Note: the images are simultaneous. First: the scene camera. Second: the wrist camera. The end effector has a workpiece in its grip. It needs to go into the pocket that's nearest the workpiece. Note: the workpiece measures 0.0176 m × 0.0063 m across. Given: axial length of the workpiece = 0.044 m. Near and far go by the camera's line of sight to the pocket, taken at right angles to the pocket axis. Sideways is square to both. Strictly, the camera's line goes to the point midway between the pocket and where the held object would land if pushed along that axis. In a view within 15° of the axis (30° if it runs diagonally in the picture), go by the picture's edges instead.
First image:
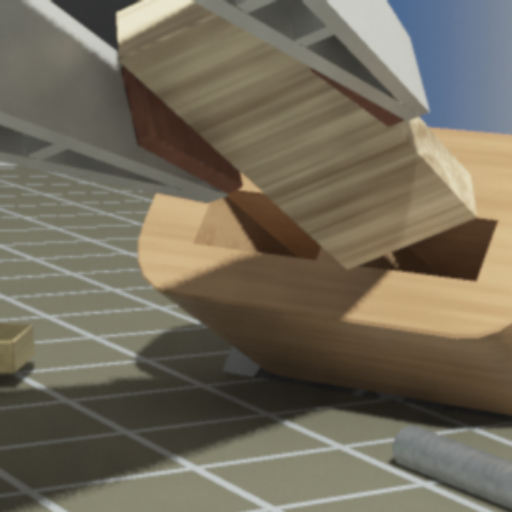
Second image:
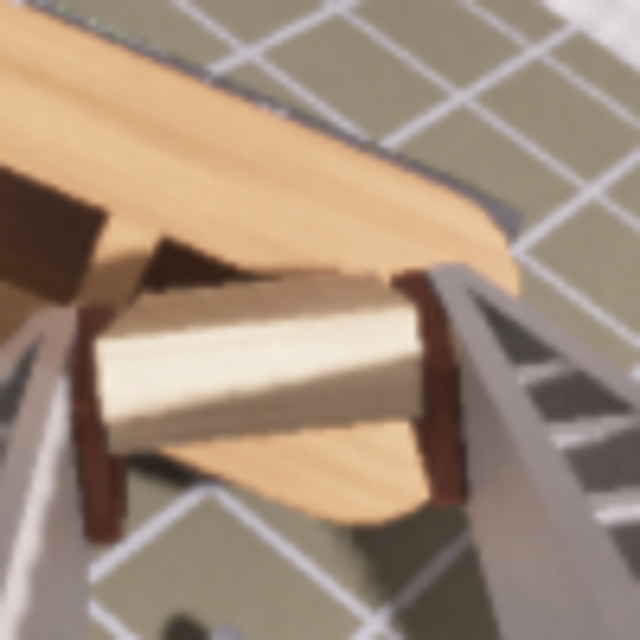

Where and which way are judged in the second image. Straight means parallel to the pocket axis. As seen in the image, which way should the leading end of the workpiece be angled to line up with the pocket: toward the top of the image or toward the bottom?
top
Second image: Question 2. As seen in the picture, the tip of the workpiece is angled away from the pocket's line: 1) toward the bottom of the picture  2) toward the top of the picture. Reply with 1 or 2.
1
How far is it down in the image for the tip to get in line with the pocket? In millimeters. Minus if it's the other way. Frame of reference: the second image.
0.9
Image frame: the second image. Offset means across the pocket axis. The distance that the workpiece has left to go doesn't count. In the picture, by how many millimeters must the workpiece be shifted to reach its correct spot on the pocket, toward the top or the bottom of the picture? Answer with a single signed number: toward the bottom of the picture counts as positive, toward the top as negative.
+0.9 mm
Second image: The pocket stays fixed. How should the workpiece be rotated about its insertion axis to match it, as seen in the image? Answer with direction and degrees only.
clockwise 30 degrees
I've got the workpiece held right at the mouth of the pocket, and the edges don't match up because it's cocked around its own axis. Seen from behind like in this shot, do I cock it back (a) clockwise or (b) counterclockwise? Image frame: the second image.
a
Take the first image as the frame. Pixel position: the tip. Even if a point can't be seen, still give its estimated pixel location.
x=409, y=223
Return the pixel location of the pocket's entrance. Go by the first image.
x=419, y=242
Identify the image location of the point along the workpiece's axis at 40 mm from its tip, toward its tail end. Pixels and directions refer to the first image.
x=214, y=25
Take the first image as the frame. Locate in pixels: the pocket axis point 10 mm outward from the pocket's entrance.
x=378, y=202
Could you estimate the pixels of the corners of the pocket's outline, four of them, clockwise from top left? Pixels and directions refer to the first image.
x=364, y=204, x=498, y=220, x=476, y=282, x=341, y=263
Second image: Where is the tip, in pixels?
x=260, y=324
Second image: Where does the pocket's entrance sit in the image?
x=255, y=331
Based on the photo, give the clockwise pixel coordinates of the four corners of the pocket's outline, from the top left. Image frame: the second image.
x=160, y=231, x=394, y=332, x=351, y=430, x=117, y=330
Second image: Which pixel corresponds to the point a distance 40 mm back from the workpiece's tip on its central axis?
x=260, y=373
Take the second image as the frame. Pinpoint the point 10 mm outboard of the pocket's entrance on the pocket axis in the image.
x=257, y=346
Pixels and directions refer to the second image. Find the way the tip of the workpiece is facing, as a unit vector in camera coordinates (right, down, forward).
[-0.03, -0.01, 1.00]
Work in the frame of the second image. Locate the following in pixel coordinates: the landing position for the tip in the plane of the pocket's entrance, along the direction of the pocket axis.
x=260, y=320
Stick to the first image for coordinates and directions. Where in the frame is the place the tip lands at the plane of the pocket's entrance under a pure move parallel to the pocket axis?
x=421, y=235
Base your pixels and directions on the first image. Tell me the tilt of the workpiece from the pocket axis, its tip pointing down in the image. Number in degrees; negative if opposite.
0
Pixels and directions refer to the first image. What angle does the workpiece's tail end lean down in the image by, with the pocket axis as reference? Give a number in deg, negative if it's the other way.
0
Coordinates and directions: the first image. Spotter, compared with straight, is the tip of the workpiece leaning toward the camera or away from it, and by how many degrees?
Toward the camera, 2°
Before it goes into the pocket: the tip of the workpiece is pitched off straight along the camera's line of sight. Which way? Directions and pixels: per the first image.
Toward the lens
